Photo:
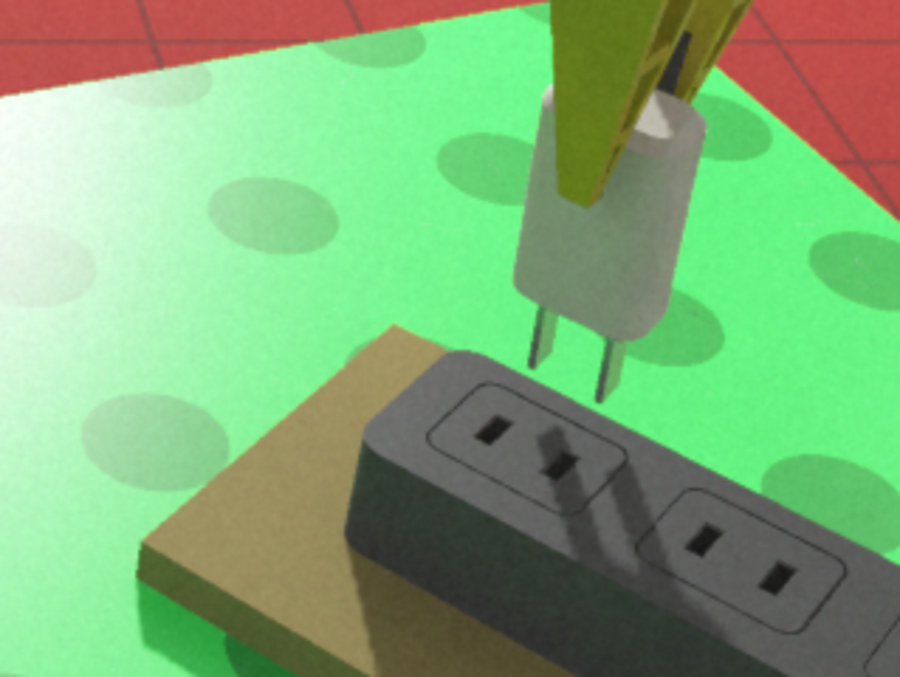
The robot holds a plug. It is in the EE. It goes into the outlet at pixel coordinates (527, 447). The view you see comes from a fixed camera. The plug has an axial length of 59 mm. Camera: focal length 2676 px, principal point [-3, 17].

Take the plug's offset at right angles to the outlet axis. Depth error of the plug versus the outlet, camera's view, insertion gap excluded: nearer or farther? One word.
farther

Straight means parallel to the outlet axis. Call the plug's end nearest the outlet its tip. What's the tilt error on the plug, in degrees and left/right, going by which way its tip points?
2° right

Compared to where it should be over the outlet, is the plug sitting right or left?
right

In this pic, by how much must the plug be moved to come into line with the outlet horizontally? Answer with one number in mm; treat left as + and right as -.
+4.4 mm

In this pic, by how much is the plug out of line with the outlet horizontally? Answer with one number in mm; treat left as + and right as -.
-4.4 mm

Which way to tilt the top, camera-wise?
Away from the camera.

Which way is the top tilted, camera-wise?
Toward the camera.
